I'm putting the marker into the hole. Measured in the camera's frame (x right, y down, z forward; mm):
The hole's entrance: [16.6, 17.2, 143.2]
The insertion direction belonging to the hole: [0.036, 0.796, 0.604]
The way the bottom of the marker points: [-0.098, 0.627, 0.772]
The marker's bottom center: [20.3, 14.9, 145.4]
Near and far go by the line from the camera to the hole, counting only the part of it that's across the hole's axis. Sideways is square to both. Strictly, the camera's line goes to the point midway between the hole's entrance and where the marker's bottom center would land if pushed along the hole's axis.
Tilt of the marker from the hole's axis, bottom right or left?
Left
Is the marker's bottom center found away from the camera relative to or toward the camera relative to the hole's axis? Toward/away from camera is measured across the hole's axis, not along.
Away
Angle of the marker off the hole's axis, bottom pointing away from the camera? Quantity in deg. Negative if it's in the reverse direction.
+12.6
